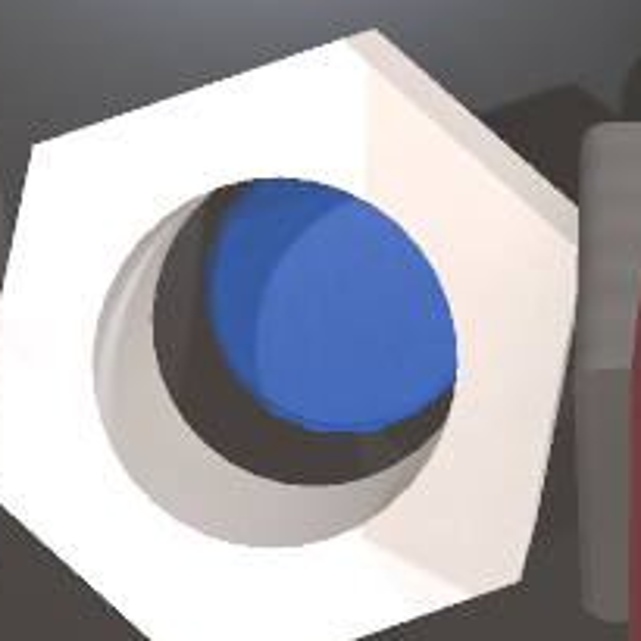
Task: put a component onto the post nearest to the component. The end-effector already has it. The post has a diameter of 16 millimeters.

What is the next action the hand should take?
It's lined up and straight, so slide it straight on.
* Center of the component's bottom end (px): (316, 318)
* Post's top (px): (346, 288)
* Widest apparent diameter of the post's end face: 270 px
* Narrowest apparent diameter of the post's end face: 263 px
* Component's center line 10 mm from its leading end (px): (286, 349)
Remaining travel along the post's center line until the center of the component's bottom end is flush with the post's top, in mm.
Unclear when looking along the axis: roughly 0 to 15 mm. A side view would settle it.
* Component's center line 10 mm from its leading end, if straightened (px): (289, 349)
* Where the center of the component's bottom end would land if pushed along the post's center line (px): (342, 289)
